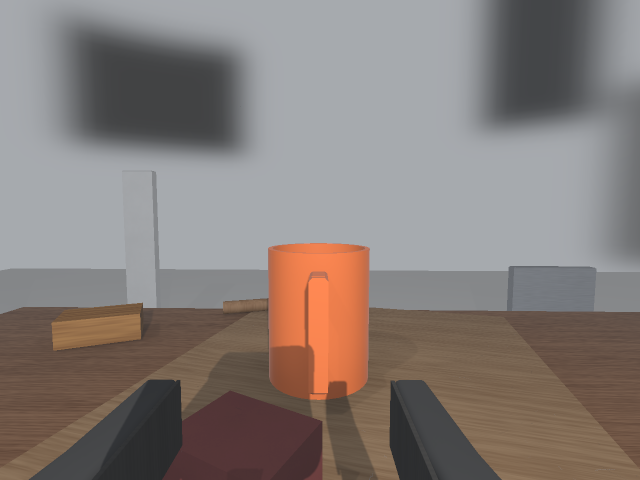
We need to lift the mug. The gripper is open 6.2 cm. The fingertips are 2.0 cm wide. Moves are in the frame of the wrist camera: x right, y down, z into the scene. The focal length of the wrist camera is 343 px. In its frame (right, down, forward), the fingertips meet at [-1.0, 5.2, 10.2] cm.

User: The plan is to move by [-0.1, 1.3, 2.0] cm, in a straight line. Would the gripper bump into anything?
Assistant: No.
